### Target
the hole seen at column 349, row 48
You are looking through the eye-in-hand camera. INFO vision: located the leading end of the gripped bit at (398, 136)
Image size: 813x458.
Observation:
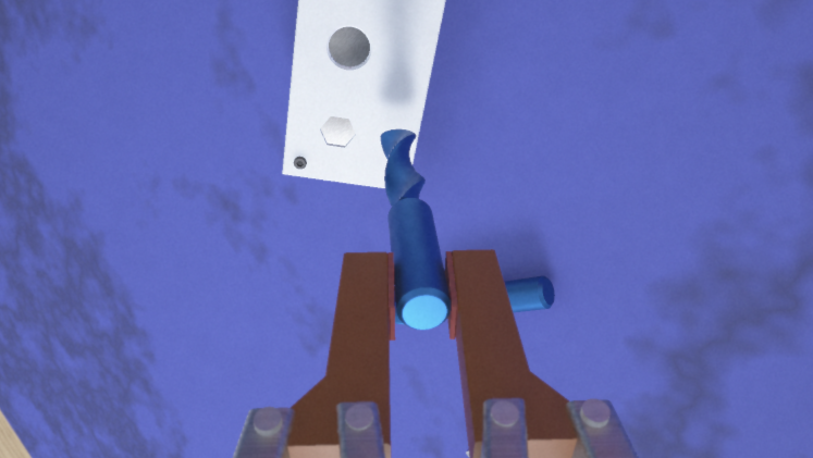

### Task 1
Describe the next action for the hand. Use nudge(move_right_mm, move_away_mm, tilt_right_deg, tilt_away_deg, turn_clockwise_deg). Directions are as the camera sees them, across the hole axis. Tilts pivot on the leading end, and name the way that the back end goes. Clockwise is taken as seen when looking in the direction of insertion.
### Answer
nudge(-15.8, -24.7, -3, -2, 0)
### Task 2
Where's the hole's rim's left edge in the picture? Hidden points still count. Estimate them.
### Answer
(328, 47)
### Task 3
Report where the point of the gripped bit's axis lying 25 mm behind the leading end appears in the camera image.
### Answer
(404, 175)
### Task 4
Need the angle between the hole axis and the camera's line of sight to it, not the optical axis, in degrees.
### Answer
16
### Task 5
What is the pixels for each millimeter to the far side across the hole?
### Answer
3.3
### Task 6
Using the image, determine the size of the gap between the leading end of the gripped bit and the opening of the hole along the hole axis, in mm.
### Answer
7.9
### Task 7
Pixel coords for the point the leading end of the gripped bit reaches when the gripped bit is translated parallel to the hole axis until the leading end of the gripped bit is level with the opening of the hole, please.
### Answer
(397, 126)
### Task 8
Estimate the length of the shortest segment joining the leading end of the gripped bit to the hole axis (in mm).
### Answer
29.3
